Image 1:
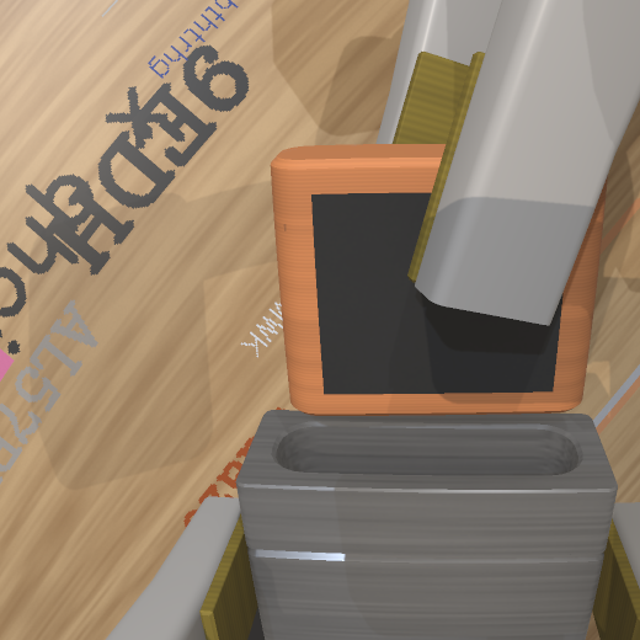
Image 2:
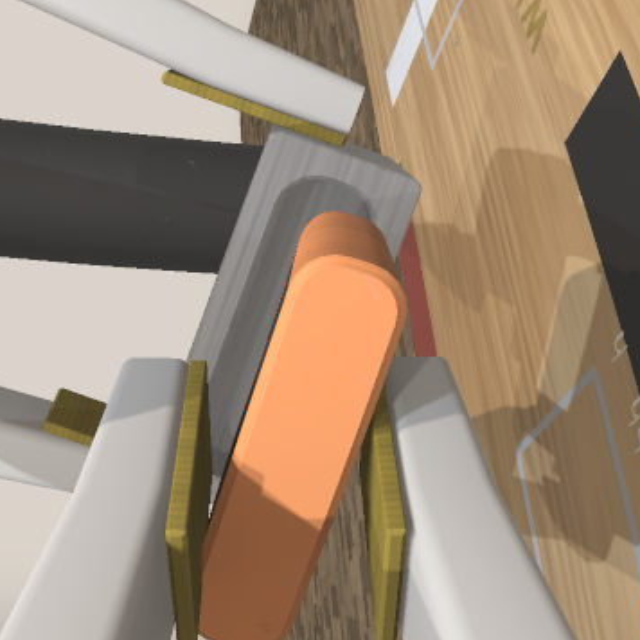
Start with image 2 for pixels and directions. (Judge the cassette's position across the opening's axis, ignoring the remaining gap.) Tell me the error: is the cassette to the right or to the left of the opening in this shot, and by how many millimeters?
To the right, 3 millimeters
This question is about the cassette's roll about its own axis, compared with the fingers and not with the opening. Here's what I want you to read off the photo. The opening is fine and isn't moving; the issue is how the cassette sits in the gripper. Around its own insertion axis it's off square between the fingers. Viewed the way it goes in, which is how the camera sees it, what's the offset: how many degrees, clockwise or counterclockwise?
18 degrees clockwise
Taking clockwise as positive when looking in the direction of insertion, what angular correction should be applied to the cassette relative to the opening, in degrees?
2°
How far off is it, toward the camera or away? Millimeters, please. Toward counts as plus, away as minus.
-3 mm
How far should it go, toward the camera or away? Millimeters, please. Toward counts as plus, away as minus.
+3 mm
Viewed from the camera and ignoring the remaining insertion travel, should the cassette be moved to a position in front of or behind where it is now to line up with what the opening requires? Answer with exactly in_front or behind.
in_front
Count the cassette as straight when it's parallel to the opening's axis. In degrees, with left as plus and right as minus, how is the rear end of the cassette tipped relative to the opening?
+3°
